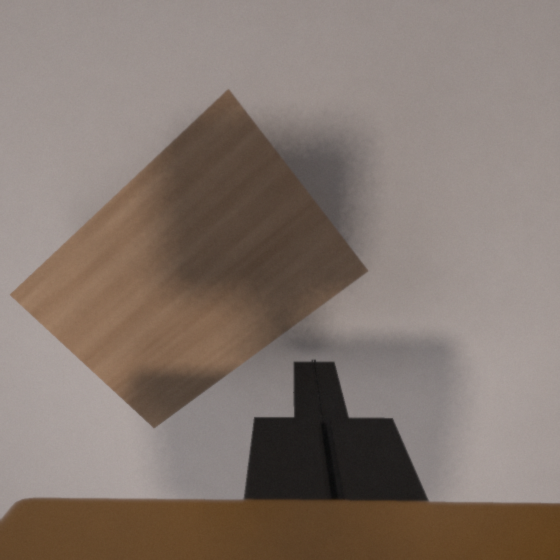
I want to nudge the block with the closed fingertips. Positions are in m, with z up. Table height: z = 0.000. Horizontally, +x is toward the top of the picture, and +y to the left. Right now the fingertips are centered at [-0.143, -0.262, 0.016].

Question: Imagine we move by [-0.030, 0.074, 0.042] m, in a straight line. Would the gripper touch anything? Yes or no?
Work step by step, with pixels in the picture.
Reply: Path of the gripper's tip: [313, 374] to [45, 559]
Height above the table: 0.016 m to 0.058 m
Nothing is in the way.
Answer: No
